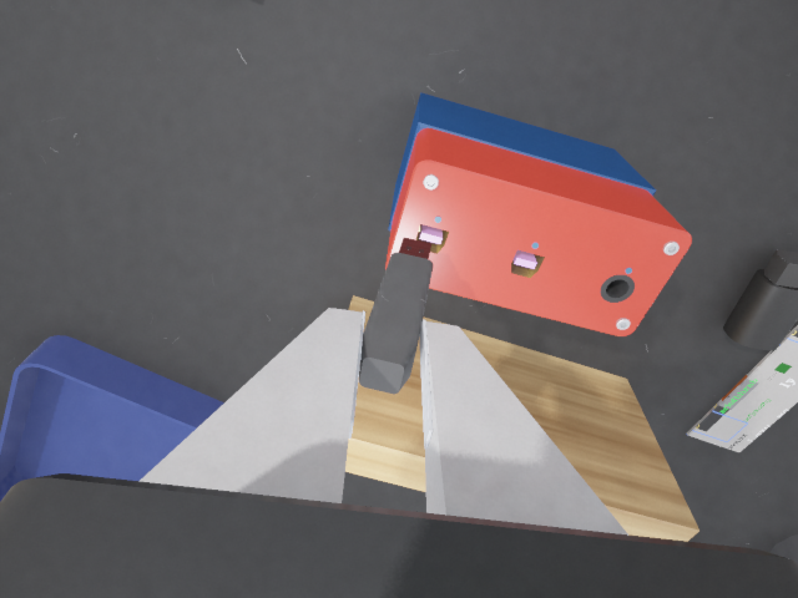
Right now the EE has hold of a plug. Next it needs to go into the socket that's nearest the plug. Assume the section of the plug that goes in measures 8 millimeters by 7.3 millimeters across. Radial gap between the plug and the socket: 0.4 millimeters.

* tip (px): (415, 251)
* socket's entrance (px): (431, 239)
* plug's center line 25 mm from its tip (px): (402, 300)
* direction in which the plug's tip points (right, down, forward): [0.15, -0.54, 0.83]
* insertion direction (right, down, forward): [0.05, -0.55, 0.84]
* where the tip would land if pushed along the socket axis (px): (416, 237)
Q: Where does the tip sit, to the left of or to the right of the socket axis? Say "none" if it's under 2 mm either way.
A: left
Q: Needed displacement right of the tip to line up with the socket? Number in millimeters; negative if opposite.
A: +4.4
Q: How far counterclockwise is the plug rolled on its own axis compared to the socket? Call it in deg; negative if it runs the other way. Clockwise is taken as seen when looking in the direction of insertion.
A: +5
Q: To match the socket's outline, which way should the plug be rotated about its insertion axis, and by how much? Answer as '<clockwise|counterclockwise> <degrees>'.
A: clockwise 5
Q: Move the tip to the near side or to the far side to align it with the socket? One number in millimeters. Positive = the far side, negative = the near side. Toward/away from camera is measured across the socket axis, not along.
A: +0.8
